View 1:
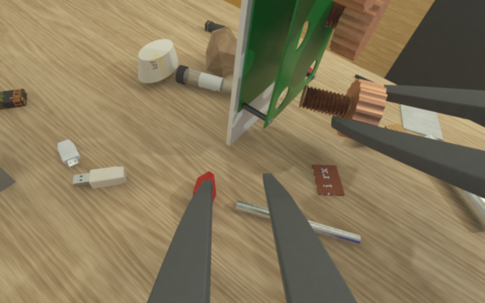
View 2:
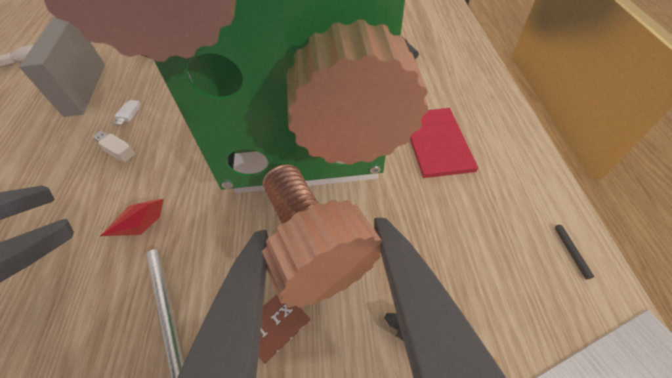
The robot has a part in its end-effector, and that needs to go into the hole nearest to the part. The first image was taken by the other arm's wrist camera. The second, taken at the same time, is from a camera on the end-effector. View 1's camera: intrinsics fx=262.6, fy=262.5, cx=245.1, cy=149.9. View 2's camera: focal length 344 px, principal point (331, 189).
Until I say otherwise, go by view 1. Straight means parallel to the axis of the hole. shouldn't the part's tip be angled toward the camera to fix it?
no

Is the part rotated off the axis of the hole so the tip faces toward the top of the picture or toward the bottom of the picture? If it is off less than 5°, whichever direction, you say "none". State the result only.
down

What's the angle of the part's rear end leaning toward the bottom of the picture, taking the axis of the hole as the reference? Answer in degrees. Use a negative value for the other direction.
-14.0

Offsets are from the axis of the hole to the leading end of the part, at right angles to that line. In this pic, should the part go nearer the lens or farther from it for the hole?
Nearer

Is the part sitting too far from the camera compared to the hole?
Yes
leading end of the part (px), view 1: (302, 96)
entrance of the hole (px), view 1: (282, 98)
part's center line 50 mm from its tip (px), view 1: (361, 111)
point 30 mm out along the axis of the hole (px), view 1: (315, 116)
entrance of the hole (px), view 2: (247, 163)
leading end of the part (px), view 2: (280, 177)
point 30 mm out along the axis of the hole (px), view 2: (244, 212)
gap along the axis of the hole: 10 mm
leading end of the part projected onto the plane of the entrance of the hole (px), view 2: (280, 162)
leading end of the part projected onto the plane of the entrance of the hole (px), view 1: (291, 90)

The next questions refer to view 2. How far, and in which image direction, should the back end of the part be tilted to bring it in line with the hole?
21.2° to the left

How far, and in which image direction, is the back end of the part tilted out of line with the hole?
21.2° to the right
